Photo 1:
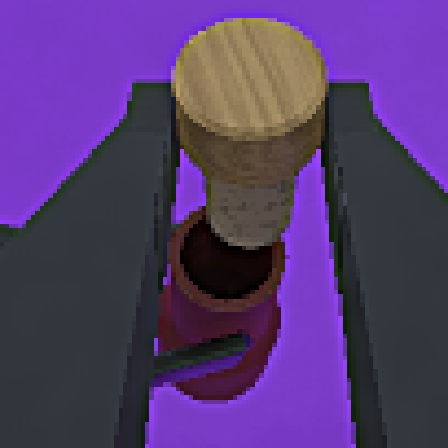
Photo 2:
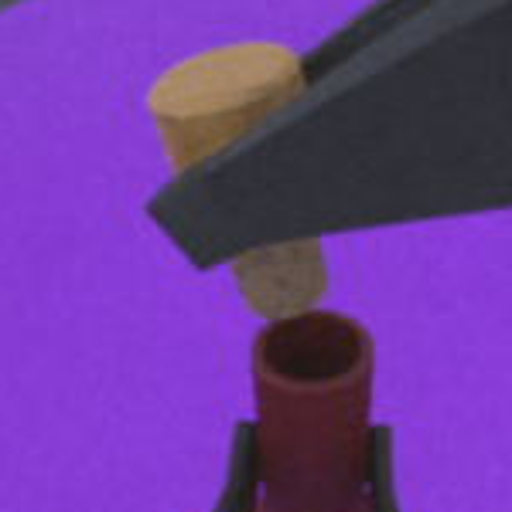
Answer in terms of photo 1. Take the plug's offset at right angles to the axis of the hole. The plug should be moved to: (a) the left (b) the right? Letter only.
a
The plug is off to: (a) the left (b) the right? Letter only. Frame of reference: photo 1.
b
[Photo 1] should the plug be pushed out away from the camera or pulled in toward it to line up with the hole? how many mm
pulled in toward the camera, 6.3 mm
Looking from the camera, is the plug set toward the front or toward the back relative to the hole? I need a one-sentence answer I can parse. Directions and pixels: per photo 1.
It is set toward the back.
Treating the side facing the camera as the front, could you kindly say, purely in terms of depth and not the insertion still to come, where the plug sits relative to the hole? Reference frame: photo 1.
Behind it
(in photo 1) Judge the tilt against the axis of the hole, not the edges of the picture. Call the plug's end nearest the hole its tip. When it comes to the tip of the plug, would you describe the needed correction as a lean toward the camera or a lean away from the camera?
Away
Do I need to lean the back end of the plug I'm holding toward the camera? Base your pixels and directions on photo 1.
Yes.
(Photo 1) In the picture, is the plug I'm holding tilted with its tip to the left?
No
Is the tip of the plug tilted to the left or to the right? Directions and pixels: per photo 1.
The tip is tilted to the right.
